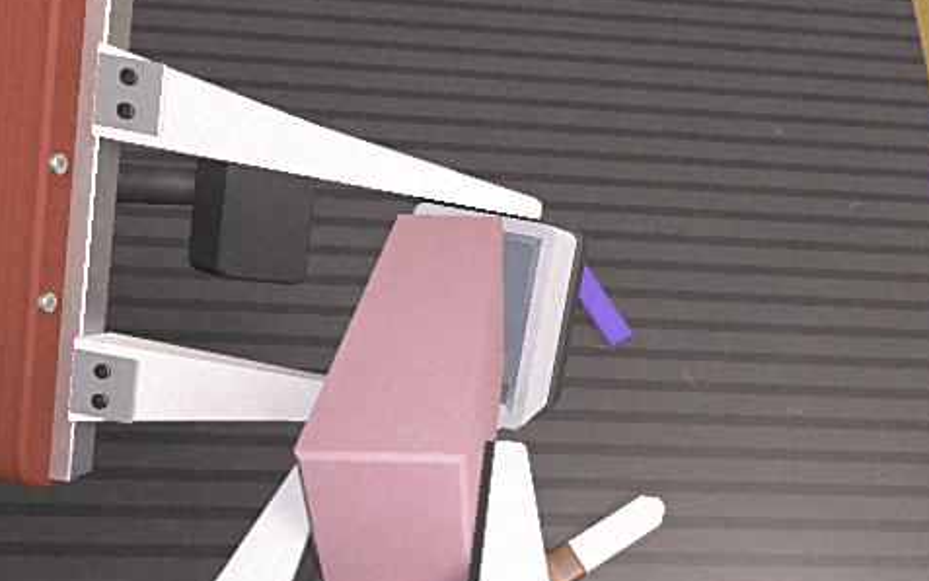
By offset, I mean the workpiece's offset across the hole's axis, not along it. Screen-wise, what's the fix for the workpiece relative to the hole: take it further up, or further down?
Take it further down on the screen.
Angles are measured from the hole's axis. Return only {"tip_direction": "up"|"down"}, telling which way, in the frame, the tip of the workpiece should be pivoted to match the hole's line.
{"tip_direction": "down"}
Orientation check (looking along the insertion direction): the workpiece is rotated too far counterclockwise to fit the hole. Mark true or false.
True
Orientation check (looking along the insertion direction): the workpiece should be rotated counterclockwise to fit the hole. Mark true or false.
False
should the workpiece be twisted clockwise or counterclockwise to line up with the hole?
clockwise
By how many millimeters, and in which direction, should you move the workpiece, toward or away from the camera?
1.6 mm away from the camera
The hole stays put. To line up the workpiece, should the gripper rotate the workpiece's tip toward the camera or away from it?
Rotate the tip 6° toward the camera.
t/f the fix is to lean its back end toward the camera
false
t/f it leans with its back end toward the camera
true
